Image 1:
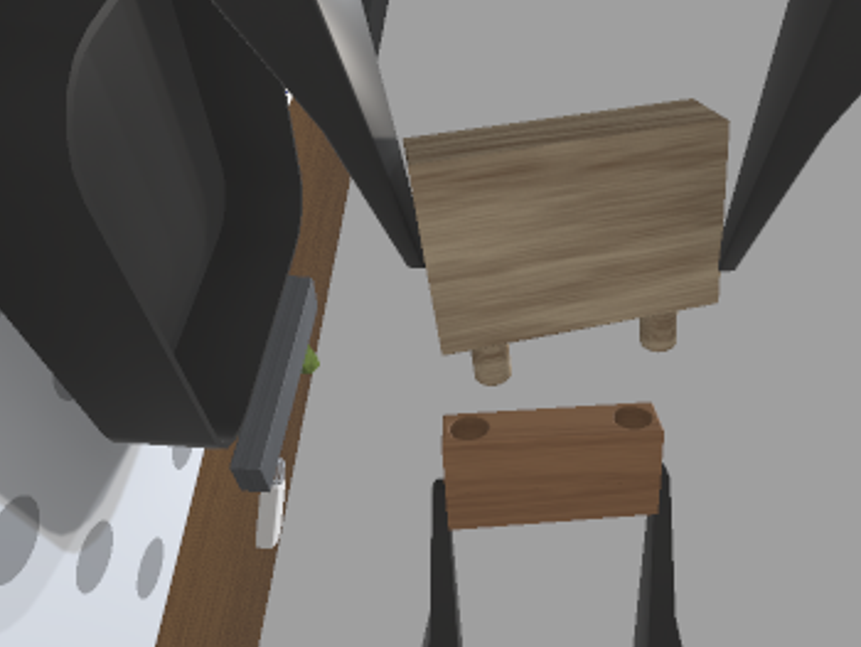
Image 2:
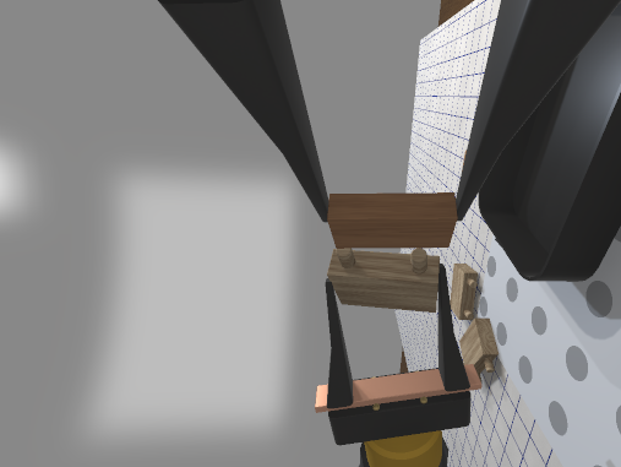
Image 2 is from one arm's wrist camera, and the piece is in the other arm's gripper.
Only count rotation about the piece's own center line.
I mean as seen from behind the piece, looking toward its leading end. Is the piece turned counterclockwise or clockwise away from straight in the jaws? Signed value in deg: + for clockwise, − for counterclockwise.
-15
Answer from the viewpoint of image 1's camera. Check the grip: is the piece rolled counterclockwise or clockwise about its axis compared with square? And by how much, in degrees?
15° counterclockwise
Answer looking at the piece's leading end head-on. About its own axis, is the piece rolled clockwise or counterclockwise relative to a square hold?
Clockwise
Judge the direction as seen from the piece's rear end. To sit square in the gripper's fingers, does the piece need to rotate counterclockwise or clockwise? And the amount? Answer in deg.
15° clockwise
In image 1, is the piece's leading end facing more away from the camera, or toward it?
Away
